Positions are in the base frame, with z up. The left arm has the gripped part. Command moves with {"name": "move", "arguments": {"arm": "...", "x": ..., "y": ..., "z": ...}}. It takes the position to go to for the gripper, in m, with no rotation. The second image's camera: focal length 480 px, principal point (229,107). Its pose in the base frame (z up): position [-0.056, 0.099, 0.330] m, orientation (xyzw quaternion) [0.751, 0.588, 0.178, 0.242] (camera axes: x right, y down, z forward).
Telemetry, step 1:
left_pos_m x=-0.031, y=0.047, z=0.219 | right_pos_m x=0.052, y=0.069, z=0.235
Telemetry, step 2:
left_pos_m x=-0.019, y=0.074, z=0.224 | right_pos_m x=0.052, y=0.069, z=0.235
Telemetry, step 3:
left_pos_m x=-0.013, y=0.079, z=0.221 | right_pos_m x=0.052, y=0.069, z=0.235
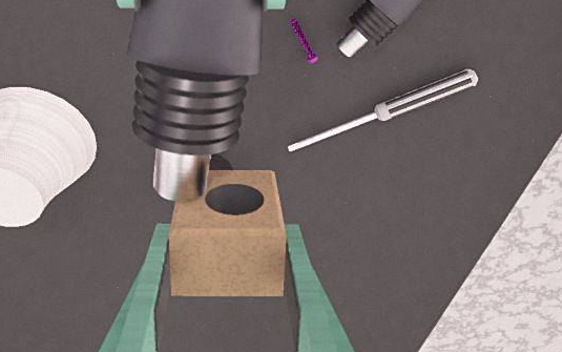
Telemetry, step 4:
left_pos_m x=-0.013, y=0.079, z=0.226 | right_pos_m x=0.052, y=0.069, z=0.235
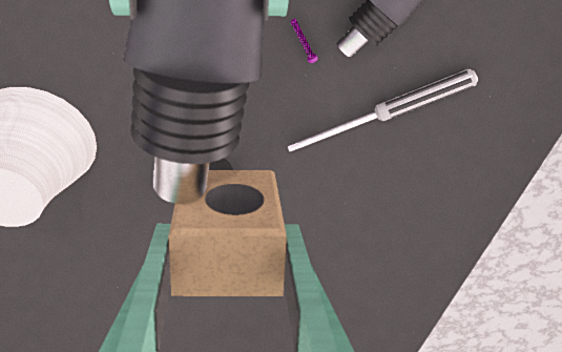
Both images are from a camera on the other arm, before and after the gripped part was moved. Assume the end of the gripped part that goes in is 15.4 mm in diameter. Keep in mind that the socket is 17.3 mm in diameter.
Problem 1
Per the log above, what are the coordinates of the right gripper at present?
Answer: x=0.052, y=0.069, z=0.235
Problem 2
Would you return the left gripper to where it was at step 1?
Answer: {"name": "move", "arguments": {"arm": "left", "x": -0.031, "y": 0.047, "z": 0.219}}
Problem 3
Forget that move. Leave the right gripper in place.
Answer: {"name": "move", "arguments": {"arm": "right", "x": 0.052, "y": 0.069, "z": 0.235}}
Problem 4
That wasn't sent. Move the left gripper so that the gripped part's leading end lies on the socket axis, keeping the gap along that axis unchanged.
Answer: {"name": "move", "arguments": {"arm": "left", "x": -0.009, "y": 0.095, "z": 0.227}}
